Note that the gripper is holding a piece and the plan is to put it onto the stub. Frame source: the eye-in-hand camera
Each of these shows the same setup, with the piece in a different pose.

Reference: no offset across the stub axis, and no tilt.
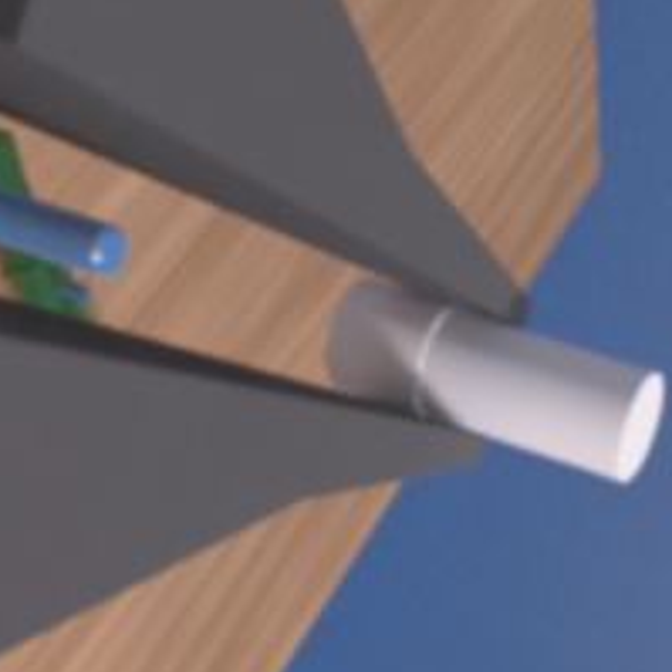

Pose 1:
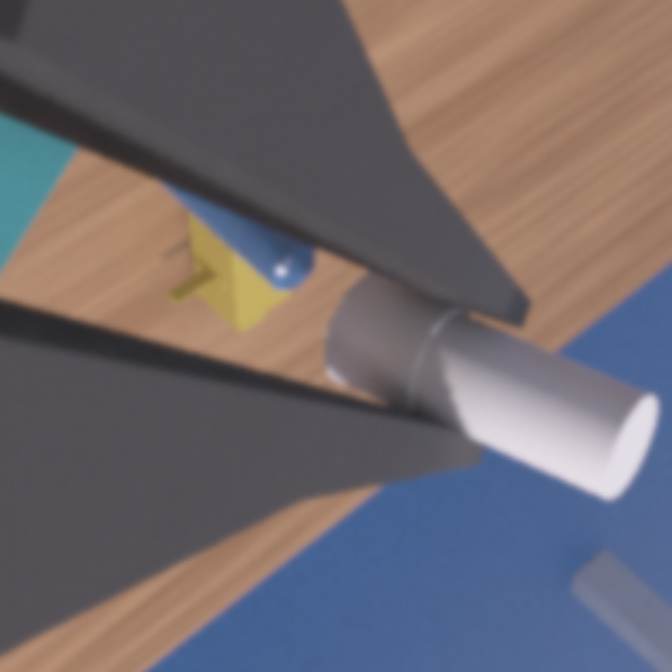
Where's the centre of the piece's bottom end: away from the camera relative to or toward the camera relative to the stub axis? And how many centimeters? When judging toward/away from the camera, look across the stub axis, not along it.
0.23 cm away
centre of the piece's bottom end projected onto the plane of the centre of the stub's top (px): [305, 279]
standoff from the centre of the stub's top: 0.77 cm

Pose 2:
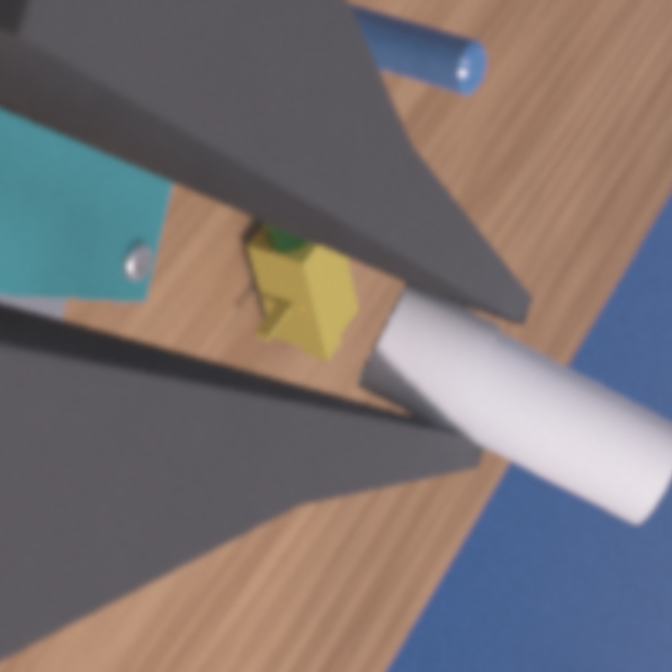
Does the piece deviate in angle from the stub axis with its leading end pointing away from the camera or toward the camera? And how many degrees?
23° toward
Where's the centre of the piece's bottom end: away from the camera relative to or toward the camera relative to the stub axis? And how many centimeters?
1.23 cm toward
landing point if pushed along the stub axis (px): [357, 323]
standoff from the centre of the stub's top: 0.27 cm

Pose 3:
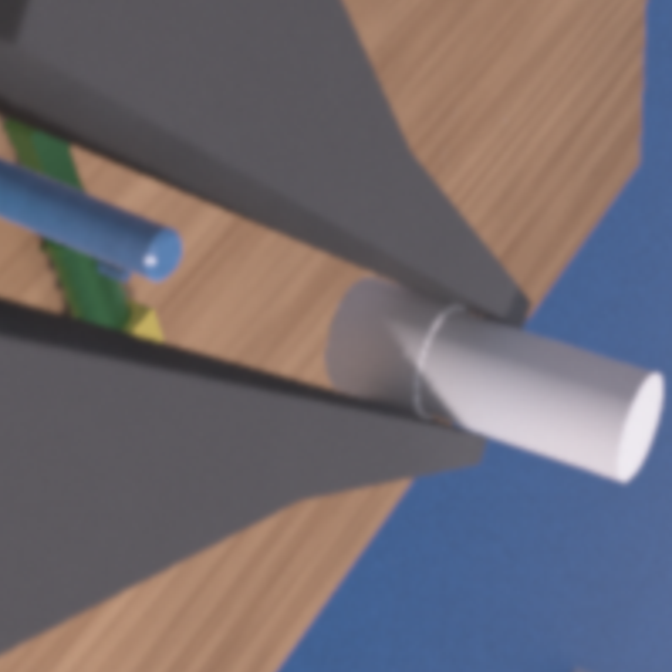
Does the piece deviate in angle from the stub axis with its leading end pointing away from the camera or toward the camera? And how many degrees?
0°
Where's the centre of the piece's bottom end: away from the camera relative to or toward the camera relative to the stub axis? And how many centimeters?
0.39 cm away
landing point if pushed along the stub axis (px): [186, 263]
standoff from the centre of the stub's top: 2.07 cm

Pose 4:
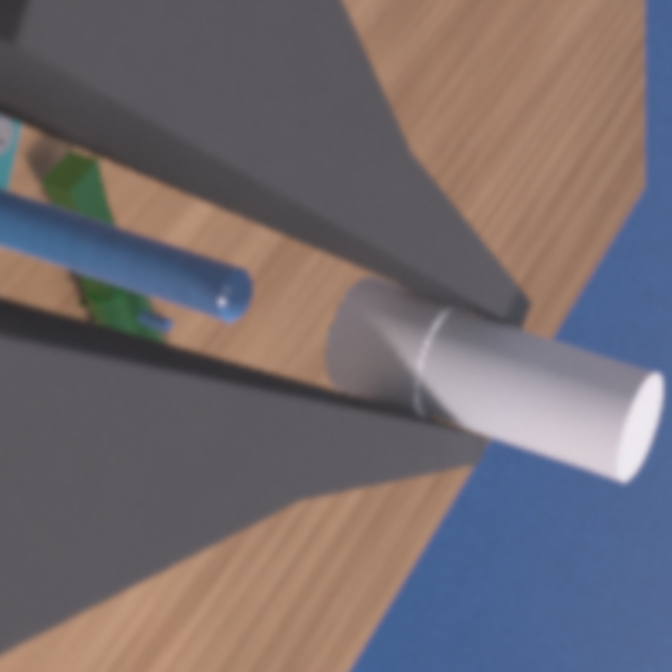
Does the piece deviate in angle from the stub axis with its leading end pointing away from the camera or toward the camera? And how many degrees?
0°
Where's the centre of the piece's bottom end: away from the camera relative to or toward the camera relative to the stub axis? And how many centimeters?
0.36 cm away
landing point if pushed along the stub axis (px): [257, 300]
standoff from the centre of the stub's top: 1.16 cm
